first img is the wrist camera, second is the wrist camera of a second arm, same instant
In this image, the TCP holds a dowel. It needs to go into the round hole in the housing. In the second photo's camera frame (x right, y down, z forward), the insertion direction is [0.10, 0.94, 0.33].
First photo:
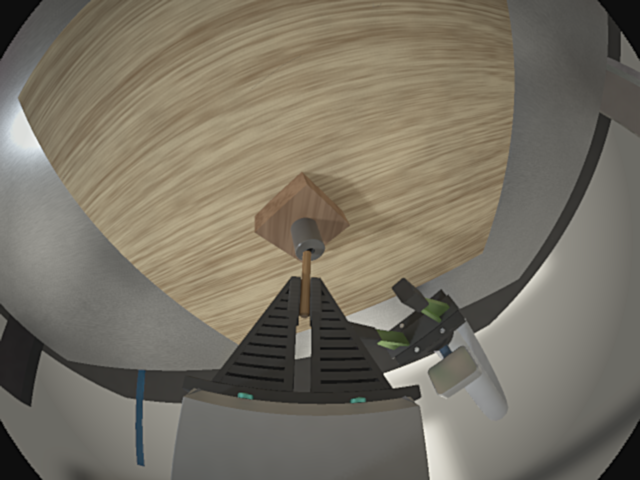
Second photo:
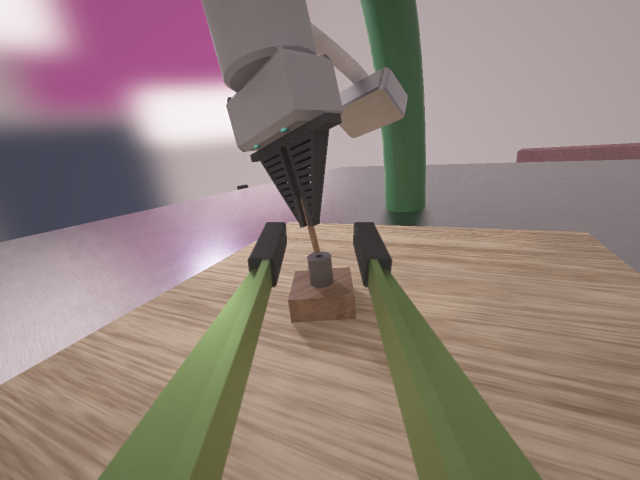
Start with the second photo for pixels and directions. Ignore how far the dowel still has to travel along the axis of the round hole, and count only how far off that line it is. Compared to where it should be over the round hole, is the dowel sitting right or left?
left
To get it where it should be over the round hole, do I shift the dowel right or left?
right
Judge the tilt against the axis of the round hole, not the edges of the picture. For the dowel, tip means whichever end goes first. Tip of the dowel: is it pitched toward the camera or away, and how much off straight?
Toward, 10°
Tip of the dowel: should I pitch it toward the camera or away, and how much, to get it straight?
Away, 10°
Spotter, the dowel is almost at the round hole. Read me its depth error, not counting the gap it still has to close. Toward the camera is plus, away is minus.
-2.3 mm
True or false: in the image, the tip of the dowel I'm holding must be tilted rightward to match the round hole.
False
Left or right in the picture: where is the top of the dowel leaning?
Left
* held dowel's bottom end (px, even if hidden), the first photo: [307, 253]
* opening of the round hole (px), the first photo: [310, 251]
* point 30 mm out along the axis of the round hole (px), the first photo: [322, 293]
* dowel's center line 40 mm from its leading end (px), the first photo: [304, 314]
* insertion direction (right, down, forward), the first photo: [-0.23, -0.65, 0.73]
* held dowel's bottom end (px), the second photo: [317, 252]
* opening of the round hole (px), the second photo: [319, 256]
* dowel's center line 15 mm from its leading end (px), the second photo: [312, 232]
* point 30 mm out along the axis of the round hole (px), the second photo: [314, 215]
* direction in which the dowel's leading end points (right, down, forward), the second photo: [0.23, 0.96, 0.15]
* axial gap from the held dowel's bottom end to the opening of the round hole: 1.9 mm
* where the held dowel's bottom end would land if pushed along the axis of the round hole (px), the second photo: [317, 254]
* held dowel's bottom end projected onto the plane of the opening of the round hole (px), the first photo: [306, 250]
